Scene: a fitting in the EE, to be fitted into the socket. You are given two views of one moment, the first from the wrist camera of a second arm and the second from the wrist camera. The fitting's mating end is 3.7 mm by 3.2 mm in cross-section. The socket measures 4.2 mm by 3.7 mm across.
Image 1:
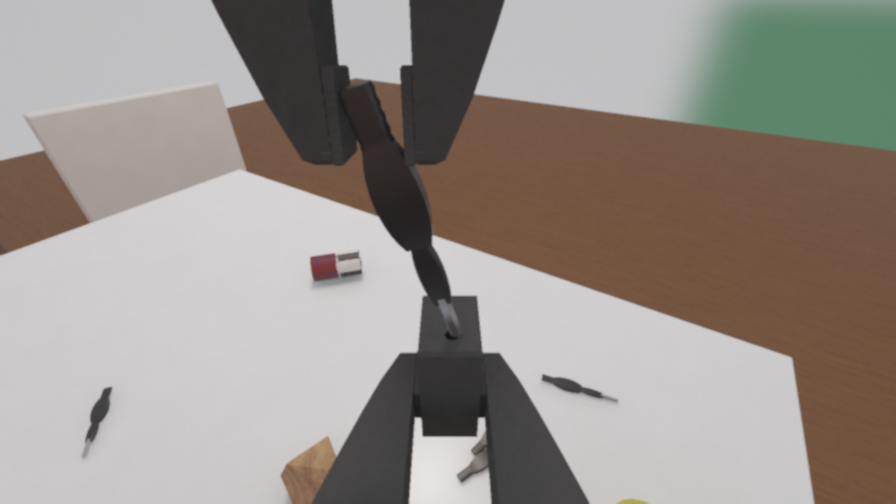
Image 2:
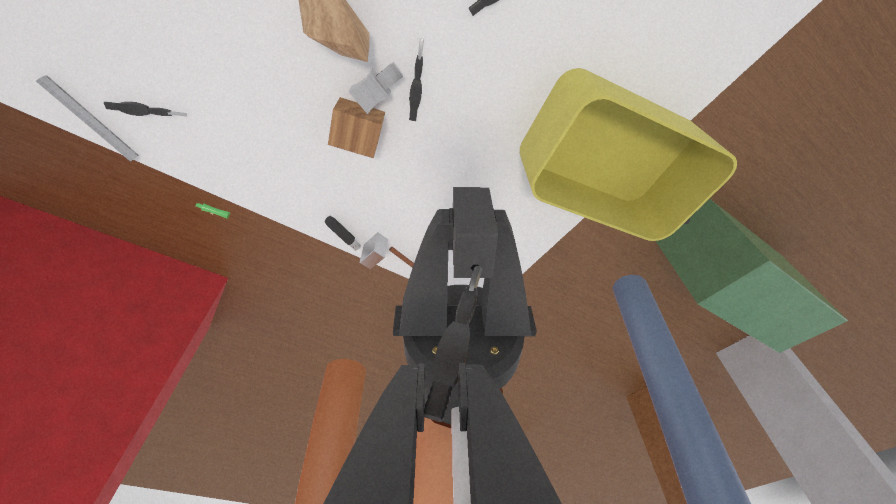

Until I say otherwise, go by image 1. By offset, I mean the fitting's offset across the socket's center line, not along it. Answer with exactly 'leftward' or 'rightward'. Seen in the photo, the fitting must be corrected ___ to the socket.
leftward
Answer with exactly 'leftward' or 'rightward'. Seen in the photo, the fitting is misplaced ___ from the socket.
rightward
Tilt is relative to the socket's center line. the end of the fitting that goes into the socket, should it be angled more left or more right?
left
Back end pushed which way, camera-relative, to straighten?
Away from the camera.
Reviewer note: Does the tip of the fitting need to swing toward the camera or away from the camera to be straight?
The tip needs to swing 4° toward the camera.
